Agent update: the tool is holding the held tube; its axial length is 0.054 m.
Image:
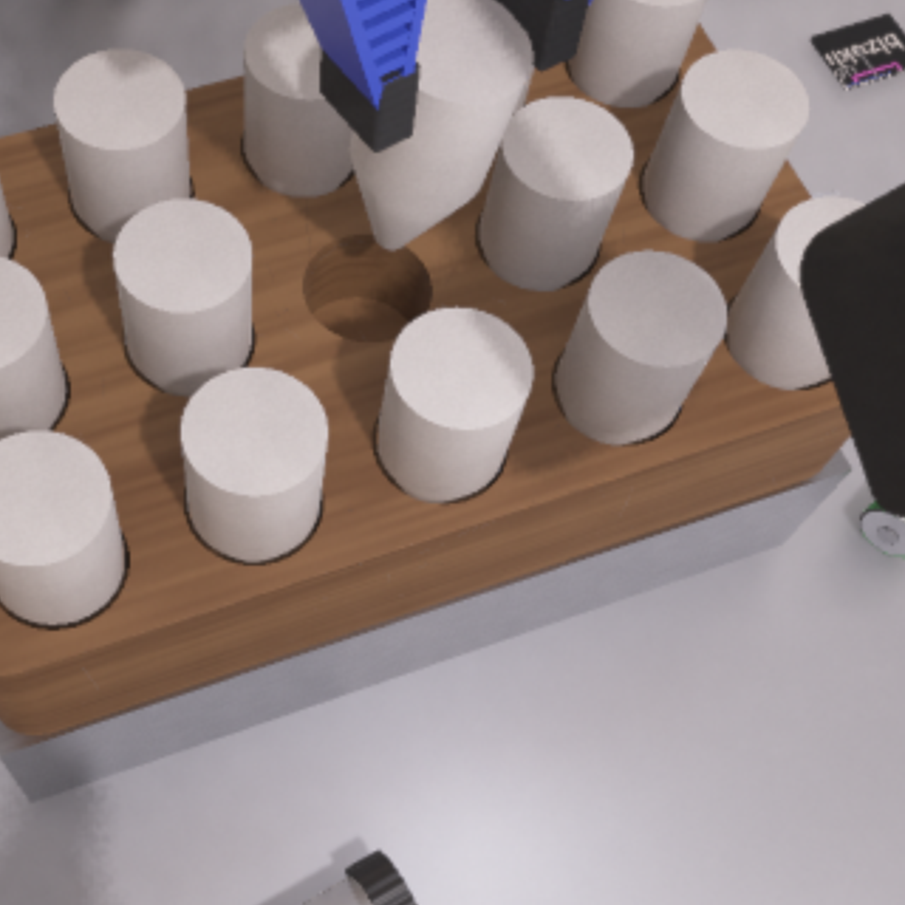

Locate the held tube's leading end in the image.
[390, 236]
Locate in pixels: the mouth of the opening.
[367, 287]
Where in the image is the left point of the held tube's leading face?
[374, 233]
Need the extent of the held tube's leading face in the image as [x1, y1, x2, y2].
[374, 223, 405, 249]
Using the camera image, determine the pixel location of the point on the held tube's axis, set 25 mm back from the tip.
[418, 156]
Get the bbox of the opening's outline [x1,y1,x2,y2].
[302, 234, 432, 342]
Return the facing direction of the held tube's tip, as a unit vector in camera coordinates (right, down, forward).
[-0.15, 0.38, 0.91]
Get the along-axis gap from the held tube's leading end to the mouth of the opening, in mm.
15
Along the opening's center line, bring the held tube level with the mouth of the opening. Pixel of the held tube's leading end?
[383, 280]
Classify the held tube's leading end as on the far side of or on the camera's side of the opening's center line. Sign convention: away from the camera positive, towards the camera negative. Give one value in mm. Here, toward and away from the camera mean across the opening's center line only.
2
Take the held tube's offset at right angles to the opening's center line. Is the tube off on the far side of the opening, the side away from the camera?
Yes
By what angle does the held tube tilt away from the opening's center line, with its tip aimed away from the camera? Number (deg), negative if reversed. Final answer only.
-1
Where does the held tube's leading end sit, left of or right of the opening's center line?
right
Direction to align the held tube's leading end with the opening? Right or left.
left
